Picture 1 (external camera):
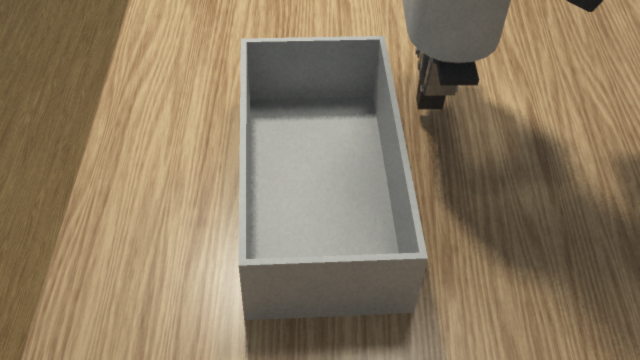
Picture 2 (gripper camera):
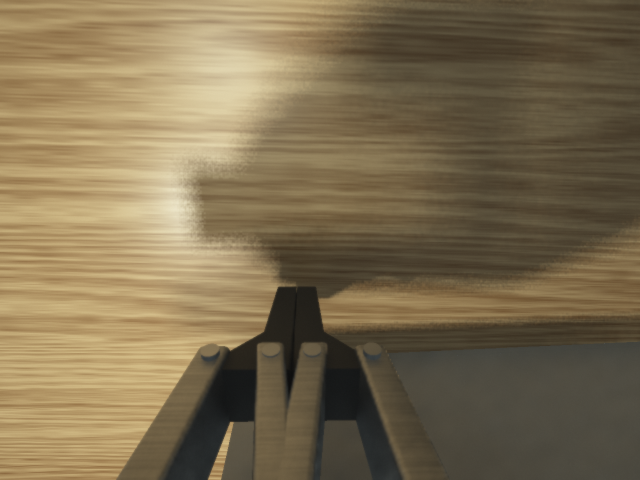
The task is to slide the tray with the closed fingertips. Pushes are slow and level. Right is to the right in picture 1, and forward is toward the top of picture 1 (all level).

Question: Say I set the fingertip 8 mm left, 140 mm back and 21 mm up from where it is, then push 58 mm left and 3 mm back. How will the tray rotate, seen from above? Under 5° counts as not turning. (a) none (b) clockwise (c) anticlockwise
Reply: b
